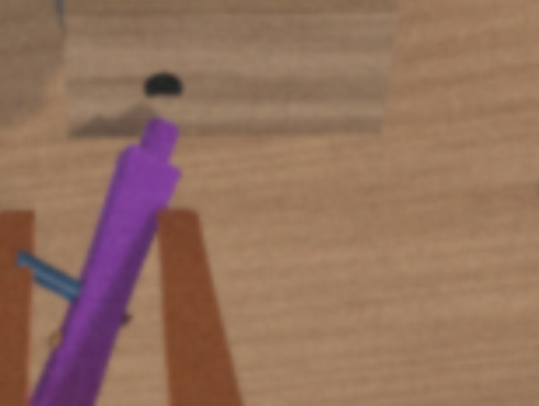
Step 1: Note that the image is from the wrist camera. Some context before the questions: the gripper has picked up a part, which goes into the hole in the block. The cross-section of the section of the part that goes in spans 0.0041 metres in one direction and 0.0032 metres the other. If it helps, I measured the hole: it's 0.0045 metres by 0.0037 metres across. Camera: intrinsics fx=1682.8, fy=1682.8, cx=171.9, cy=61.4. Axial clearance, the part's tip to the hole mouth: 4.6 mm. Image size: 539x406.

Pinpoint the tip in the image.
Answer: [163, 128]

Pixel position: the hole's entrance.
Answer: [163, 87]

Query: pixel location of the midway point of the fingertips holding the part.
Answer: [96, 221]

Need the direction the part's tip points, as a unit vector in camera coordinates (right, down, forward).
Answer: [0.28, -0.76, 0.58]

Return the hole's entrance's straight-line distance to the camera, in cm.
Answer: 20.2 cm

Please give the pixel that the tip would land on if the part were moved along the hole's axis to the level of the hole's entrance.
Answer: [161, 101]

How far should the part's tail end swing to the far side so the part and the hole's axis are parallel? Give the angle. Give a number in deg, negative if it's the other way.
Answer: -10

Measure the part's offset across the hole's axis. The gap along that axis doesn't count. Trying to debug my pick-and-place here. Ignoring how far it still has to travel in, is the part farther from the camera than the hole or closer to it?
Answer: Farther

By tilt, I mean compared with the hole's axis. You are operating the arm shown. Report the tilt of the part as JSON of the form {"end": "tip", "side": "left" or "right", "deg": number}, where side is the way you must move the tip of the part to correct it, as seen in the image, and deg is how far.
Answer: {"end": "tip", "side": "left", "deg": 19}

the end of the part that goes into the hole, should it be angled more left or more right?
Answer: left

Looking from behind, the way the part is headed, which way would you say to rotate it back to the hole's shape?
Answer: Counterclockwise.

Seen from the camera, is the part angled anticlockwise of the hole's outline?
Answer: No
